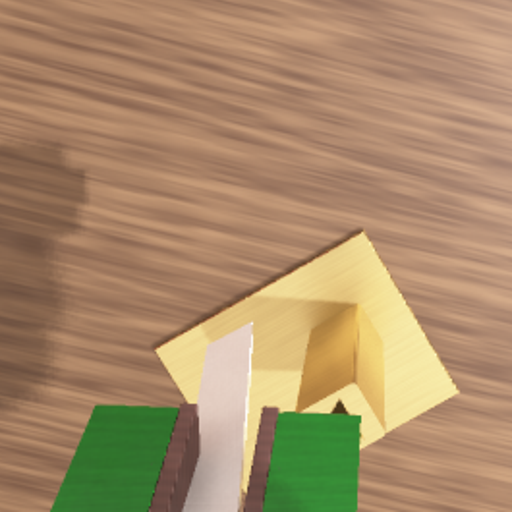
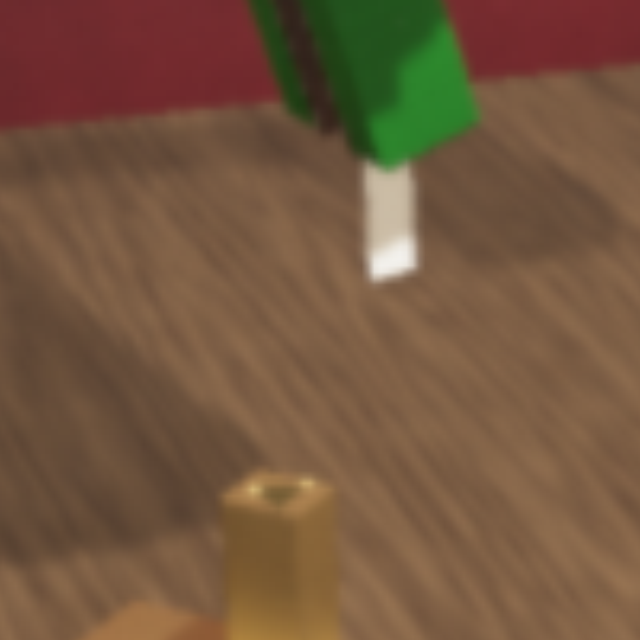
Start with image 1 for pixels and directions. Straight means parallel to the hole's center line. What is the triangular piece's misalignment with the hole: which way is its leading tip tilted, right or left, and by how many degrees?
Left, 7 degrees
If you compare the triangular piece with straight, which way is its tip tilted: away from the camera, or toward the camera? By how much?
Toward the camera, 4 degrees
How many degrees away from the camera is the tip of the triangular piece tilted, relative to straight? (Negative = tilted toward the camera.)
-4°
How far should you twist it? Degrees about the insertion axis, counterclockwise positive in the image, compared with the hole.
+33
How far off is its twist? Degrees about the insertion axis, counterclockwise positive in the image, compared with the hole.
-33
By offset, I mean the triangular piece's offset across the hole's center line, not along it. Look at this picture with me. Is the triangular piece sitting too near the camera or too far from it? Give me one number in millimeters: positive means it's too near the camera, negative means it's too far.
+29.3 mm
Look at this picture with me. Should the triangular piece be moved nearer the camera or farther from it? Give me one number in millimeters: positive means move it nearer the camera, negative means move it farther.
-29.3 mm
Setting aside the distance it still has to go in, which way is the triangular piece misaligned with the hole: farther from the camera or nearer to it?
Nearer
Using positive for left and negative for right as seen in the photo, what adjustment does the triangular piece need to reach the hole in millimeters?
-23.0 mm
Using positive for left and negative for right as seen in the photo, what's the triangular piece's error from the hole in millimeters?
+23.0 mm
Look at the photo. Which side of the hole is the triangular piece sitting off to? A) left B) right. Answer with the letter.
A
